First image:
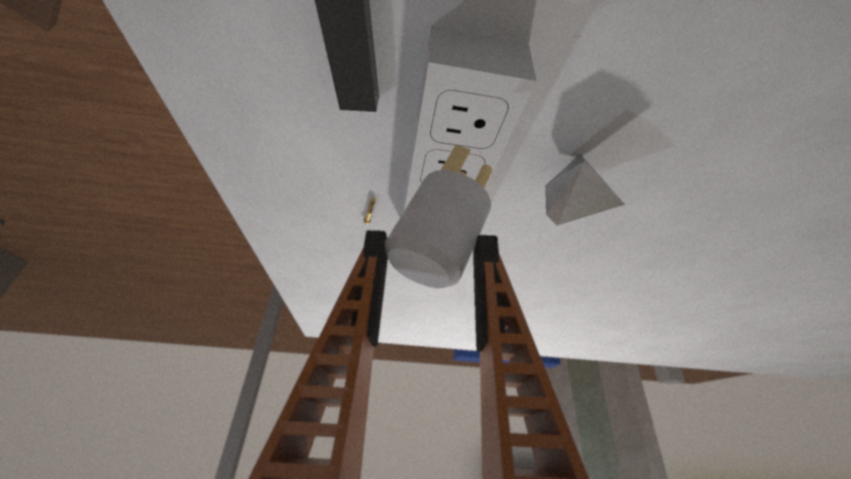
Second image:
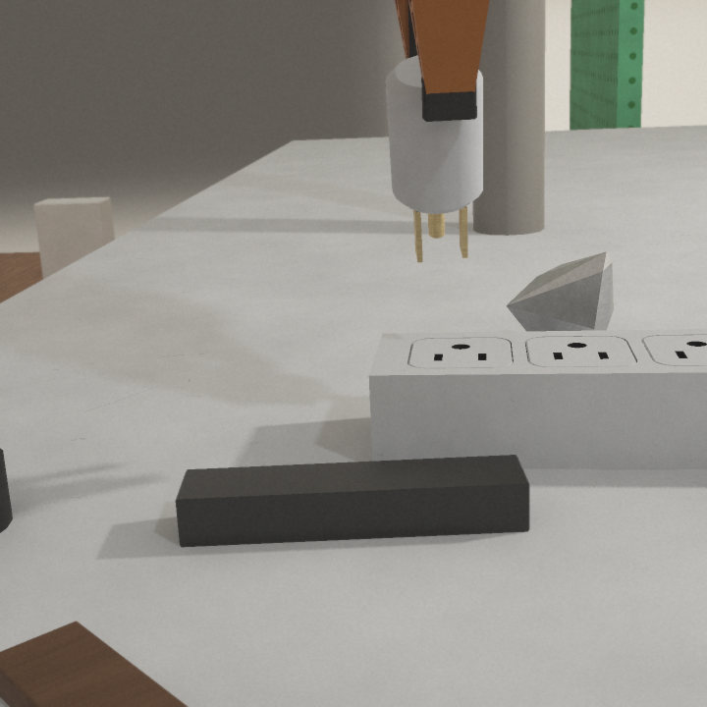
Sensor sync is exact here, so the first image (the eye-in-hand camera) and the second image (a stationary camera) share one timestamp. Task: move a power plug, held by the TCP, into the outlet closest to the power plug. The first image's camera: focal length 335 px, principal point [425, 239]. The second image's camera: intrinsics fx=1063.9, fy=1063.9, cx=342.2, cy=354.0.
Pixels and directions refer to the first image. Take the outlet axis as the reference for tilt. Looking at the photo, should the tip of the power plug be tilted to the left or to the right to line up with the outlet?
To the left.
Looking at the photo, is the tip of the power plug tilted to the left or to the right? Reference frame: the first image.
To the right.
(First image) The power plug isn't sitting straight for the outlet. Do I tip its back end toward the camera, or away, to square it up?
Away
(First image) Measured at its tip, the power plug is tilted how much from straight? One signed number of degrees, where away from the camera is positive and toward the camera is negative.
+6.2°
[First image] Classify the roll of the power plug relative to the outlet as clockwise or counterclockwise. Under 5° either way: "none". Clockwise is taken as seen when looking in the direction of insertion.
Counterclockwise
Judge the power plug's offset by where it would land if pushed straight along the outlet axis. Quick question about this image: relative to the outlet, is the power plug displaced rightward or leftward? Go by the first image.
It's displaced rightward.
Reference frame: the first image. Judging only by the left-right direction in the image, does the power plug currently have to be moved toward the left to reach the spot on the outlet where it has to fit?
Yes
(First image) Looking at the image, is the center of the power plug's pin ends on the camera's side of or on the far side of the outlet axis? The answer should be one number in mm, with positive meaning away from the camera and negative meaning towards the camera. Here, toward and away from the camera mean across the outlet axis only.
-5.3
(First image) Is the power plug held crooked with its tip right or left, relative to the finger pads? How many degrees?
Right, 21.5°
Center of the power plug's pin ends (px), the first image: [473, 164]
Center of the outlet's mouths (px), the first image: [467, 121]
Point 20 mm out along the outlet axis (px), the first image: [468, 152]
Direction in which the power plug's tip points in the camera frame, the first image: [0.41, -0.75, 0.52]
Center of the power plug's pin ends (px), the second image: [439, 245]
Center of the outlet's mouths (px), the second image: [460, 352]
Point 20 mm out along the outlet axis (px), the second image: [459, 285]
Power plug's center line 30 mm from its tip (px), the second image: [436, 151]
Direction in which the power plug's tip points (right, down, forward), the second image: [0.08, 0.79, 0.61]
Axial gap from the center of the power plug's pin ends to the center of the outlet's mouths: 31.9 mm
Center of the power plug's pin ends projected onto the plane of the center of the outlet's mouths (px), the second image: [441, 352]
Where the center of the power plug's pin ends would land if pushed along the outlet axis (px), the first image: [471, 112]
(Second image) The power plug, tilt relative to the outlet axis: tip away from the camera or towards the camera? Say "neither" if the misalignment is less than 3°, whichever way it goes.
Away
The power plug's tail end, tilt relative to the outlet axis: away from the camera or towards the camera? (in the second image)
Towards
